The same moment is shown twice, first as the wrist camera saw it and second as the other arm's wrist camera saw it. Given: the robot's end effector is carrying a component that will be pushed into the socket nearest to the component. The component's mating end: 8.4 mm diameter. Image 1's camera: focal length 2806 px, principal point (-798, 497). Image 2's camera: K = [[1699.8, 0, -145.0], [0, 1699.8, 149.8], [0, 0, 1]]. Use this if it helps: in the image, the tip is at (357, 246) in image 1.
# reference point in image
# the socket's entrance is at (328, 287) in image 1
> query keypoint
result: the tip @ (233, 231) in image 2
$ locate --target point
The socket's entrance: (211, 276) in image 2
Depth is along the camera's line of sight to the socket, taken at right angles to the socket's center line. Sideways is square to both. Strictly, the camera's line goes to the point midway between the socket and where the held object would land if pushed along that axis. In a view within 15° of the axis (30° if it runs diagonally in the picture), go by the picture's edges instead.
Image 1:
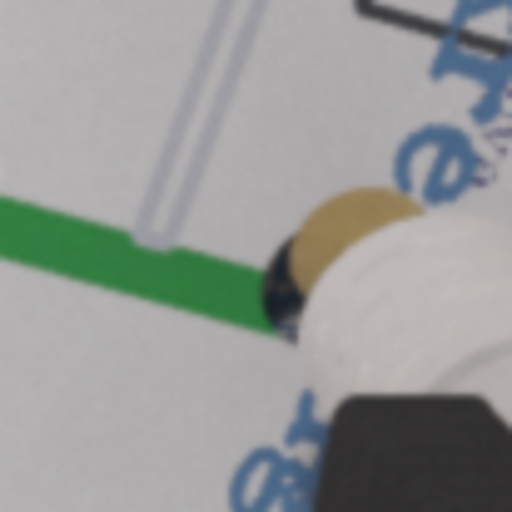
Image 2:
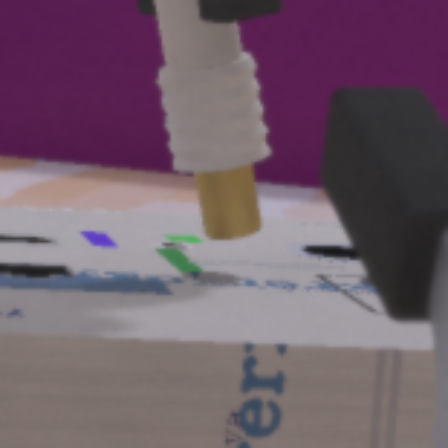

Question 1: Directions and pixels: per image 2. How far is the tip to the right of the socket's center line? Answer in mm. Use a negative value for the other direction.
3
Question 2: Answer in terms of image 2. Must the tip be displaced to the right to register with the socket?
No
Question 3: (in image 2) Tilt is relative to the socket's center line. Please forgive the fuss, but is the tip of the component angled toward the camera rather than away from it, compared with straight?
No
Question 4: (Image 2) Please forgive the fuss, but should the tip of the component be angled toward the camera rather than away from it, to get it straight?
Yes
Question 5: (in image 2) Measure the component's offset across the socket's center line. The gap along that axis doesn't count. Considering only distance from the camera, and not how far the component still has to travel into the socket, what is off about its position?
It is too far from the camera
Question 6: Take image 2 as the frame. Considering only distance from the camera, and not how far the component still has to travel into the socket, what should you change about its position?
Move it closer to the camera
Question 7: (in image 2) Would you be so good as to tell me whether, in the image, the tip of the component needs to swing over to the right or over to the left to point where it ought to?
It needs to swing 13° over to the left.
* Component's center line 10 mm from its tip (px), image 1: (416, 316)
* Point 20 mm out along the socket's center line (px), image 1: (464, 348)
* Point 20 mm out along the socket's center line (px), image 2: (221, 142)
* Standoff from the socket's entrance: 7 mm
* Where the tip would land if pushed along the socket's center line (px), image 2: (230, 275)
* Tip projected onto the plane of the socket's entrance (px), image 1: (317, 230)
